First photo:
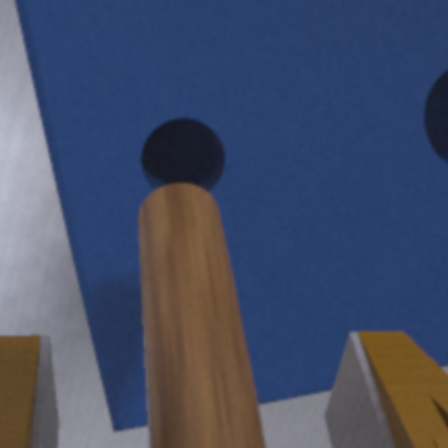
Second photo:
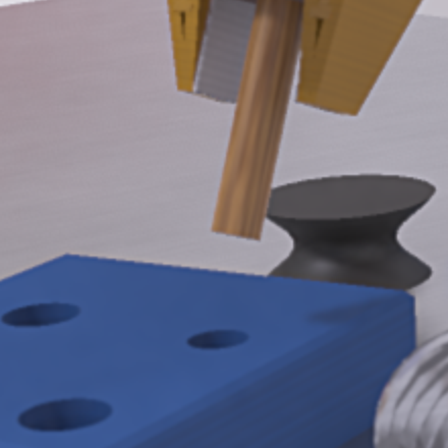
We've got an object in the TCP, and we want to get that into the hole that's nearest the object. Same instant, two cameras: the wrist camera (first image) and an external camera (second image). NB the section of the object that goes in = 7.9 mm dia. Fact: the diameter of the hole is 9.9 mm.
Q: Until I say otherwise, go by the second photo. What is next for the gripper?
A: Swing the object's tail end 16 degrees to the left and 15 degrees nearer to the camera, pivoting on its leading end. Move the object 3.9 mm to the left and 1.0 mm nearer to the camera. Then push it straight in.
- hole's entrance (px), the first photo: (183, 159)
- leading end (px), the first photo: (178, 218)
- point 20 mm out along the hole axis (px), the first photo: (204, 189)
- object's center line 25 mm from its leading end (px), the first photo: (204, 423)
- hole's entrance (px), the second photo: (217, 339)
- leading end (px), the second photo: (235, 236)
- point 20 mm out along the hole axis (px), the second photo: (208, 214)
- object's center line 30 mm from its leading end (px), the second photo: (275, 38)
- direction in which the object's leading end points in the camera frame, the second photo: [-0.19, 0.97, 0.17]
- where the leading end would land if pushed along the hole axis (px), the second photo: (242, 335)
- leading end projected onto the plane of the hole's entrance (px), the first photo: (166, 189)

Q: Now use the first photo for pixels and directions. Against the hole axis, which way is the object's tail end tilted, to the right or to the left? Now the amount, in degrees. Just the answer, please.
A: 0 degrees
